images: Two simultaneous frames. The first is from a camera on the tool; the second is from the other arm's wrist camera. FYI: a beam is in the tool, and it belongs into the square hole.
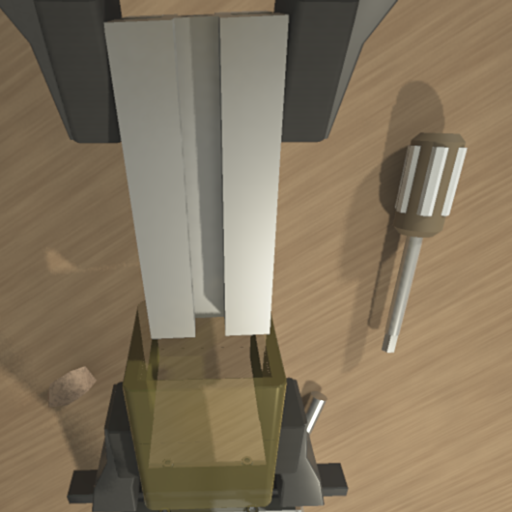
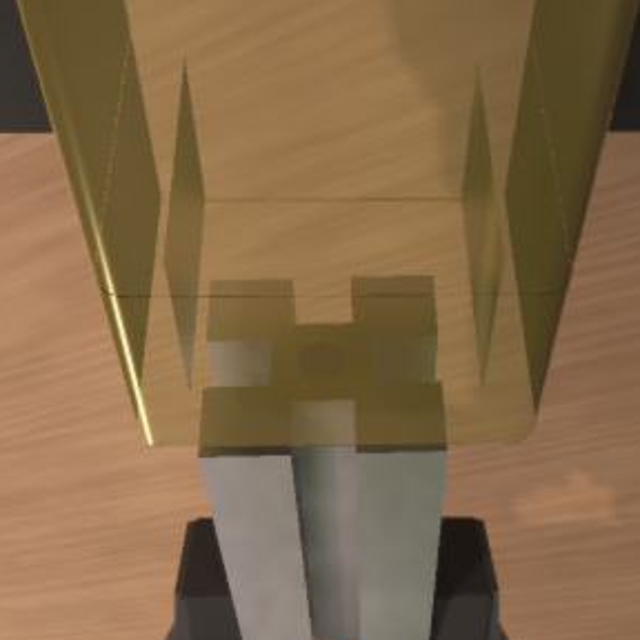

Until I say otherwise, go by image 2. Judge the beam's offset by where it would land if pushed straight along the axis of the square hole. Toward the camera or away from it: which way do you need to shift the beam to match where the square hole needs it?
Toward
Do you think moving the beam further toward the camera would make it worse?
No
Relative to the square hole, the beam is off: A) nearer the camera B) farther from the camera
B
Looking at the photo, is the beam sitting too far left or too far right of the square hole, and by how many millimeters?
Too far left, 1.7 mm
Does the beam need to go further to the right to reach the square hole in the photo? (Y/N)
Y
